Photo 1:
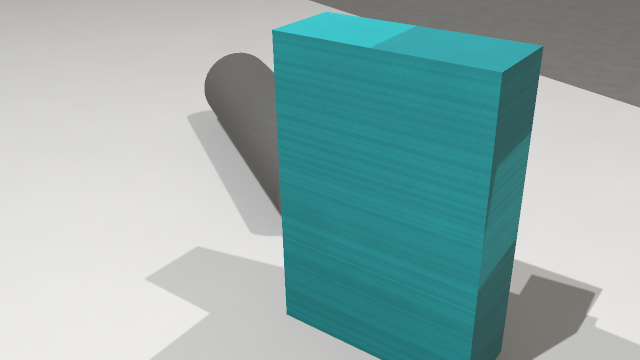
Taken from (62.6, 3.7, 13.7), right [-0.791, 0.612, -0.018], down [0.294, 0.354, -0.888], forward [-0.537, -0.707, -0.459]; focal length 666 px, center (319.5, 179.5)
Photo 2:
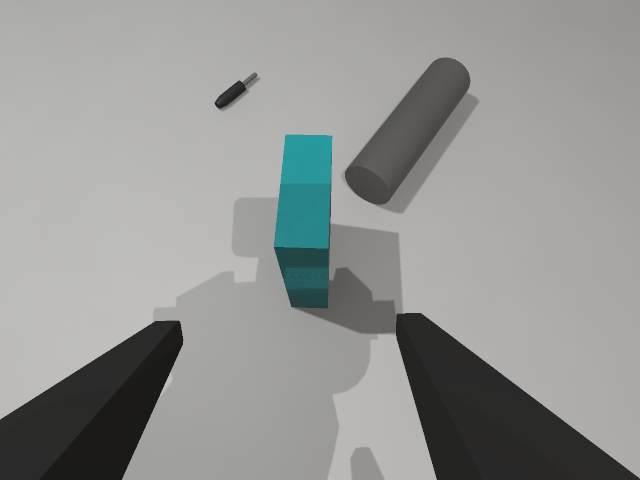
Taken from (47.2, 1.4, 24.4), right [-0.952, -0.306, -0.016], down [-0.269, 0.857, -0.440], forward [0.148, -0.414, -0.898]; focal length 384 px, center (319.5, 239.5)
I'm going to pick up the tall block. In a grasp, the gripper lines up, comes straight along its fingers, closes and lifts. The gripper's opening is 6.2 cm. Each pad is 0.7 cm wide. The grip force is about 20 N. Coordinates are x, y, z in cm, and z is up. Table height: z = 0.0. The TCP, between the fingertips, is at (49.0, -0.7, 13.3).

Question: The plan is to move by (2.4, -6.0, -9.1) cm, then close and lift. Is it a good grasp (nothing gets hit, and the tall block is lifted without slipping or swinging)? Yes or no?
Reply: Yes

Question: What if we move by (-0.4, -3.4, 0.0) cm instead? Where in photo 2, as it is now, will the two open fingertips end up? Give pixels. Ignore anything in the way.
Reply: (240, 234) and (431, 228)

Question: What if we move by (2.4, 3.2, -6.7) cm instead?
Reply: (150, 421) and (297, 417)

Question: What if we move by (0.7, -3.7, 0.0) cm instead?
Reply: (213, 218) and (400, 212)
